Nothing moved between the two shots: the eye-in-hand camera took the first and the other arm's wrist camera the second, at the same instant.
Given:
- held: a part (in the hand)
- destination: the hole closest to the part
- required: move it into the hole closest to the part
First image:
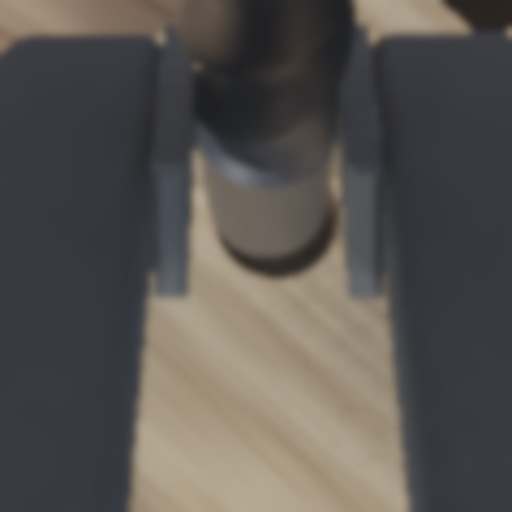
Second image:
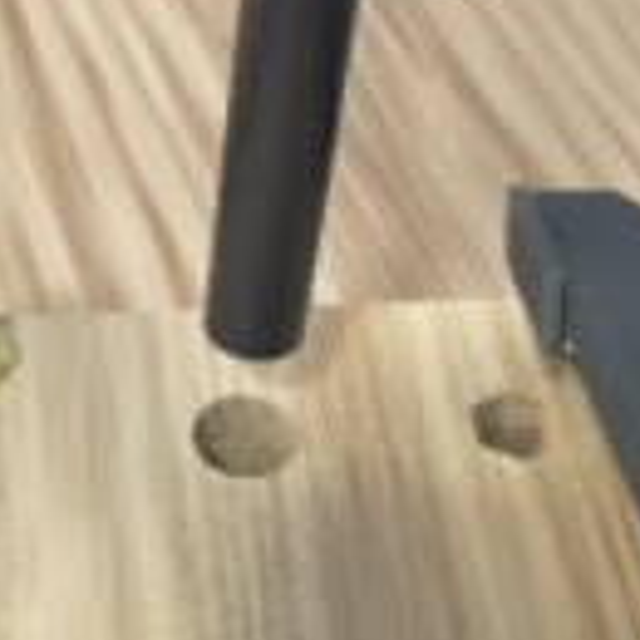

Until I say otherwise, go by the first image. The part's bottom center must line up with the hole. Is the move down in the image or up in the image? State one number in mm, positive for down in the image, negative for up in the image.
0.6
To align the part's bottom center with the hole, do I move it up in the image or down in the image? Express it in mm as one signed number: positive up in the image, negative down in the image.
-0.6
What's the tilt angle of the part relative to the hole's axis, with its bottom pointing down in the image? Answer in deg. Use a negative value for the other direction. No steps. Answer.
3
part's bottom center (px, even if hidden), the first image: (267, 197)
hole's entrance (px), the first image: (276, 216)
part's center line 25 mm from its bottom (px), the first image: (266, 141)
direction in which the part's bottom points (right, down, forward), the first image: [0.05, 0.18, 0.98]
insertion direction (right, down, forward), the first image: [0.05, 0.12, 0.99]
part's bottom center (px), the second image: (253, 332)
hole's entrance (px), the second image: (245, 435)
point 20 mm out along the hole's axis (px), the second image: (263, 247)
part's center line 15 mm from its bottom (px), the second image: (275, 173)
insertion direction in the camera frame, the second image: [-0.03, 0.75, 0.67]
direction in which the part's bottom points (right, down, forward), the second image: [-0.07, 0.77, 0.63]
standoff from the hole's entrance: 10.5 mm
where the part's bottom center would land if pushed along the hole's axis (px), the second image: (244, 427)
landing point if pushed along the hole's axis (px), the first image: (267, 207)
